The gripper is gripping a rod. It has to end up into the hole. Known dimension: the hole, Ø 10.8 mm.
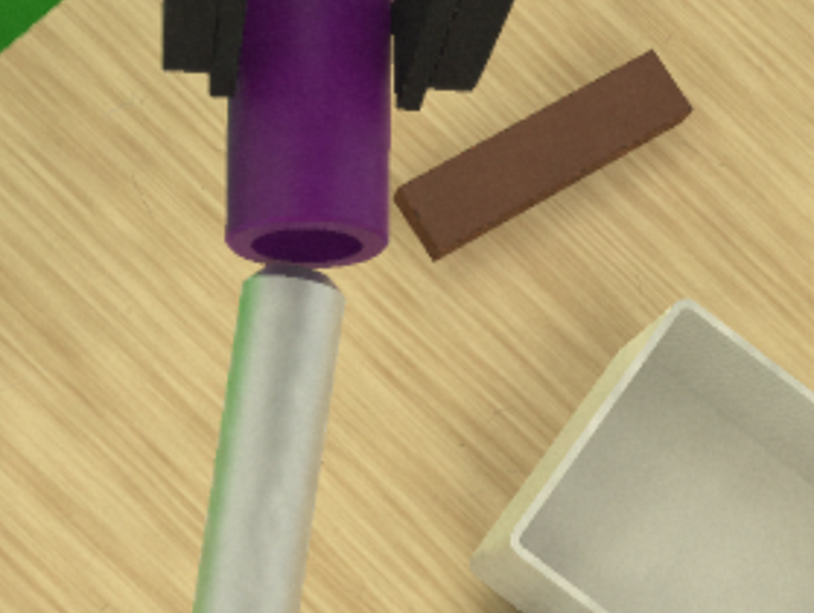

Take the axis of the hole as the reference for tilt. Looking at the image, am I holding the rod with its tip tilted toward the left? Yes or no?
No
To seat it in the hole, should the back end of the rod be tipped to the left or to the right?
right
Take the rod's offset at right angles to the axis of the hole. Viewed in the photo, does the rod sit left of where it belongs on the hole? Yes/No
Yes
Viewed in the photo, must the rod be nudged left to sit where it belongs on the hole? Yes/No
No
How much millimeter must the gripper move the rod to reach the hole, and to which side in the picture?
1.0 mm to the right
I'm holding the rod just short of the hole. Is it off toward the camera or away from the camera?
It's off away from the camera.
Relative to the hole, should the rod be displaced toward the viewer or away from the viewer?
Toward the viewer
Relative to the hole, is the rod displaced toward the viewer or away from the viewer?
Away from the viewer
